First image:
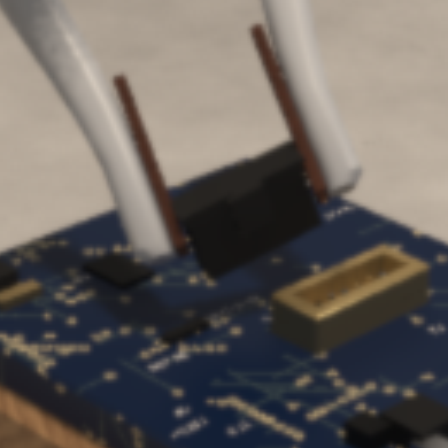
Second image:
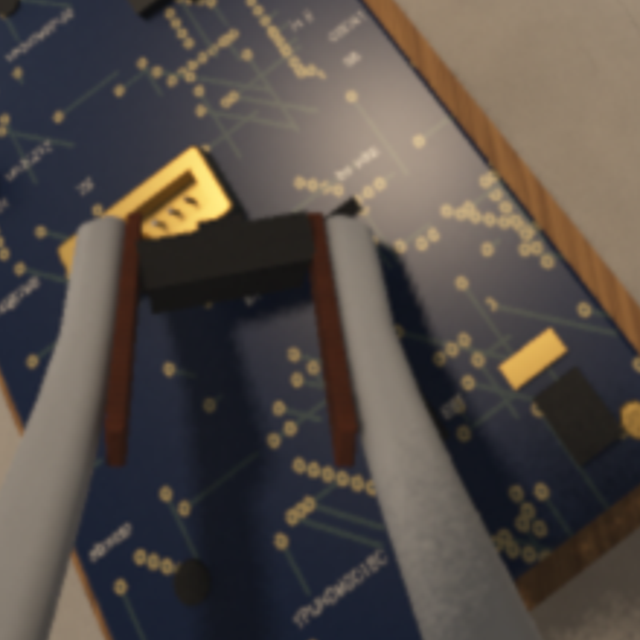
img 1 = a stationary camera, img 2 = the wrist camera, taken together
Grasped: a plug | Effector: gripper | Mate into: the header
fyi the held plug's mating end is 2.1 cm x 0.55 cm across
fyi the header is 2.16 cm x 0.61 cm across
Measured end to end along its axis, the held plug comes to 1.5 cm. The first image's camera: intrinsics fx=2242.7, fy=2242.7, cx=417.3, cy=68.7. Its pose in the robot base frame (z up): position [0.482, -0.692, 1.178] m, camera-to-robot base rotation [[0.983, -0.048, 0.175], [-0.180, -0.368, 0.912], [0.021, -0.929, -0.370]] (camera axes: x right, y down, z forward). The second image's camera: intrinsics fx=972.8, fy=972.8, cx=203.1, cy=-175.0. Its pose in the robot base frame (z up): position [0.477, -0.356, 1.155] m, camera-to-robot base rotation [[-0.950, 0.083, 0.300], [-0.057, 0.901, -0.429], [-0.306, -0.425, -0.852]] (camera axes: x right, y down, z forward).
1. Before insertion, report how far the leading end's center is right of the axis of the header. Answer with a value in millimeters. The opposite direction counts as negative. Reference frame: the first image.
-15.0
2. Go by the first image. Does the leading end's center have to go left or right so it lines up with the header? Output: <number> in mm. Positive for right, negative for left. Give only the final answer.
15.0
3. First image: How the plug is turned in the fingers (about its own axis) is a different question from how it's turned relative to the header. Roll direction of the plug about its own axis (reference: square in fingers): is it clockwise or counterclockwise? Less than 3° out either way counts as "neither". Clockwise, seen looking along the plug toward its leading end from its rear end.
counterclockwise
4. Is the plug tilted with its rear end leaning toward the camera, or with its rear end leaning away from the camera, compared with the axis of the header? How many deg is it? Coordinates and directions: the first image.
toward, 16°
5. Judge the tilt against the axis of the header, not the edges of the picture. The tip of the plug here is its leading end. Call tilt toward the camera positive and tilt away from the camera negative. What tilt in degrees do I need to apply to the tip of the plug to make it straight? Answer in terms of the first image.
+16°
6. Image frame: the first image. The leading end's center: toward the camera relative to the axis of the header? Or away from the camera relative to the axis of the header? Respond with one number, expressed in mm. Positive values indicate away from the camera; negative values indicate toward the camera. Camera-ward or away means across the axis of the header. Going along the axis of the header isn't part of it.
4.4
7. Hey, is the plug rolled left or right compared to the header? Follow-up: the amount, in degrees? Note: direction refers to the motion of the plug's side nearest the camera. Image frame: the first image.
left, 21°
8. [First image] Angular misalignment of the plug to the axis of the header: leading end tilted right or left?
right
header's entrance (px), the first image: (351, 279)
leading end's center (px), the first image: (260, 245)
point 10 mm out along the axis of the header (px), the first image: (352, 224)
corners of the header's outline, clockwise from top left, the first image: (291, 294), (383, 252), (409, 264), (317, 306)
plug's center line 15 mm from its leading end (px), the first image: (236, 179)
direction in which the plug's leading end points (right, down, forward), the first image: [0.22, 0.77, 0.60]
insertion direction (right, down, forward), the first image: [-0.02, 0.93, 0.37]
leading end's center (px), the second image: (223, 280)
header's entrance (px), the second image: (142, 228)
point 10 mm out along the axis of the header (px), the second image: (117, 223)
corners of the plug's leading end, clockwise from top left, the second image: (146, 273), (292, 246), (301, 287), (152, 315)
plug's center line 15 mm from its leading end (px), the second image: (225, 249)
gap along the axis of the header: 3.9 mm
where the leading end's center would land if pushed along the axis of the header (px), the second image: (231, 280)
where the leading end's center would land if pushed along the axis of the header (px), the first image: (260, 267)
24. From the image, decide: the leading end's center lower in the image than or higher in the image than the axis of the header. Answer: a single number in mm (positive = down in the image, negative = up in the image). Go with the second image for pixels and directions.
5.1
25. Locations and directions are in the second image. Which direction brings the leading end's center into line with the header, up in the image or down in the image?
up
